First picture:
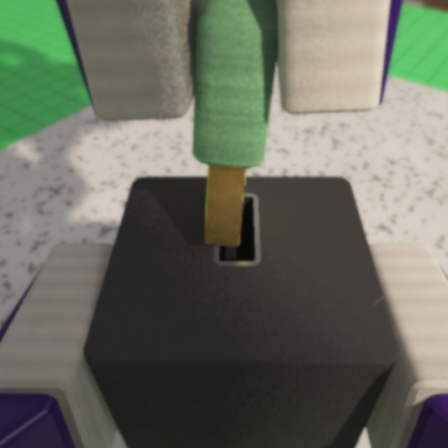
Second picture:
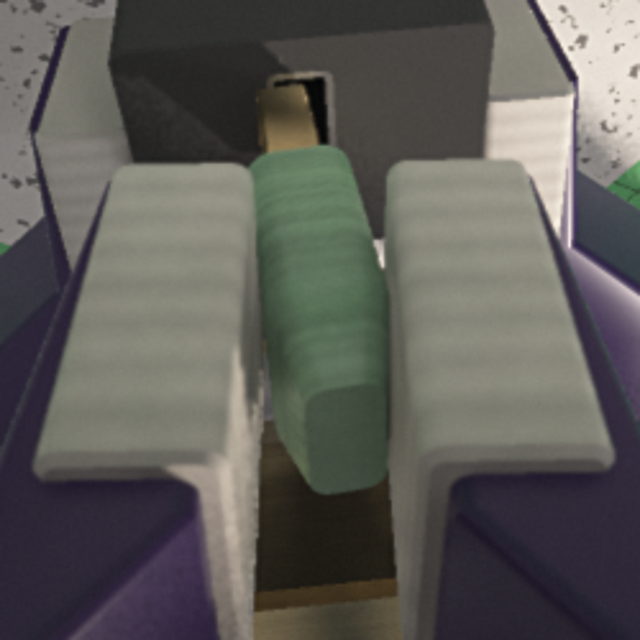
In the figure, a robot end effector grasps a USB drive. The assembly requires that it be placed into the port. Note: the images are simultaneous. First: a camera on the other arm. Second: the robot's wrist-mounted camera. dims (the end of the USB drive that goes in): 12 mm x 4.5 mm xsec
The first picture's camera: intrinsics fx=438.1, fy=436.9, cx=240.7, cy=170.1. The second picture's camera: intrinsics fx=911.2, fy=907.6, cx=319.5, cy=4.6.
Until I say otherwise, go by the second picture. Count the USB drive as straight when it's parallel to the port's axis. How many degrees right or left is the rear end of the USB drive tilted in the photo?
5° right.

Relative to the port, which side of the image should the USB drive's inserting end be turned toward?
Right

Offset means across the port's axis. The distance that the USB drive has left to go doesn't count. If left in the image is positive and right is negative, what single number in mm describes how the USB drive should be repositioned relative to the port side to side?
-1.9 mm

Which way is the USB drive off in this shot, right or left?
It's off to the left.

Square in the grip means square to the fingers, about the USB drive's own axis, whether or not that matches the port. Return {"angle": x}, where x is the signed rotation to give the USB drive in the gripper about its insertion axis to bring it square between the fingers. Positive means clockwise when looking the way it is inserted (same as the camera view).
{"angle": 2}

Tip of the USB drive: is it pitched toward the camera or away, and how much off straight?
Away, 13°

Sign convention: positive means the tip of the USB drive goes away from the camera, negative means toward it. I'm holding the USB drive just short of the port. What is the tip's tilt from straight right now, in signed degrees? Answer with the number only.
13
